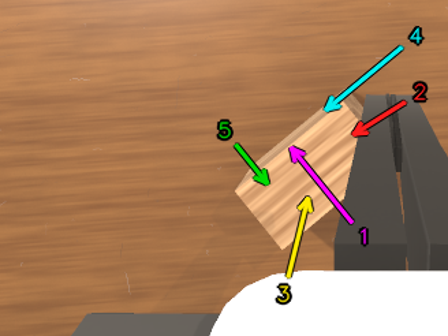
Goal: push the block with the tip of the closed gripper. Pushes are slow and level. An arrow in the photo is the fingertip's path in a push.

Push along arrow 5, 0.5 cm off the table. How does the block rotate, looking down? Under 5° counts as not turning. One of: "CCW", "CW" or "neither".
CCW
